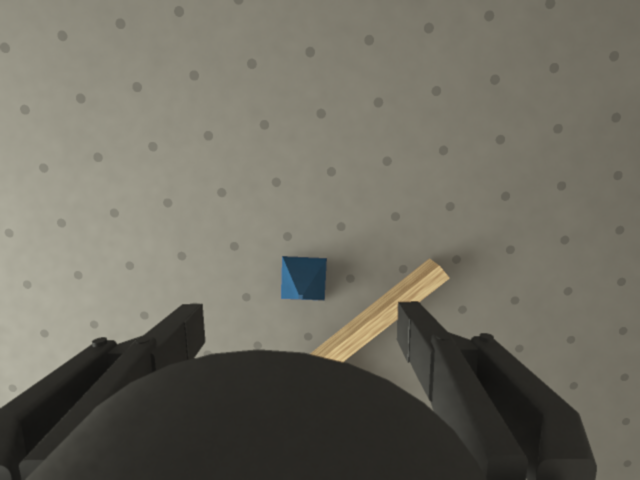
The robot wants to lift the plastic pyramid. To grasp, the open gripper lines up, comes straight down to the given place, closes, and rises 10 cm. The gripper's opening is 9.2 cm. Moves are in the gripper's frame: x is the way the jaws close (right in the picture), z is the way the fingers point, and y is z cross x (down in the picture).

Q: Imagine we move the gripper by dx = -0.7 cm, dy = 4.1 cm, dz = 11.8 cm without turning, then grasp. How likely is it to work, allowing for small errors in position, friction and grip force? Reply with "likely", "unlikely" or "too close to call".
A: too close to call

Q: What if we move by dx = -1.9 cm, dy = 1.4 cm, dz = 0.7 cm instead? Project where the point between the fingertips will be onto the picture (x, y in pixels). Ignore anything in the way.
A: (263, 343)

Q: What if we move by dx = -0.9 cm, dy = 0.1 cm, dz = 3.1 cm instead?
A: (287, 300)
